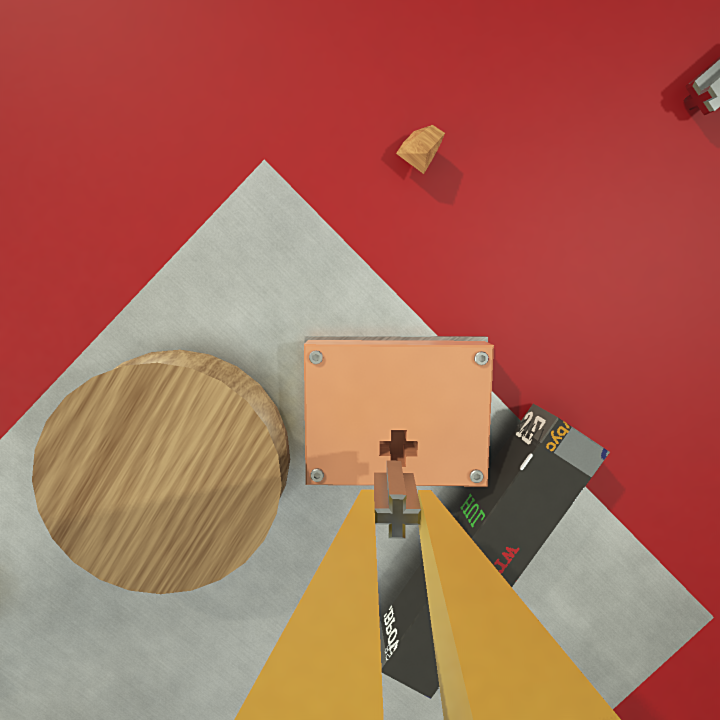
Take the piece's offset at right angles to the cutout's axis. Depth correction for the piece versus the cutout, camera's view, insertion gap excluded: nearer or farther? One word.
nearer
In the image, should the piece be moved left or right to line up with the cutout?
Right
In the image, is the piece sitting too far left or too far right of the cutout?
Left
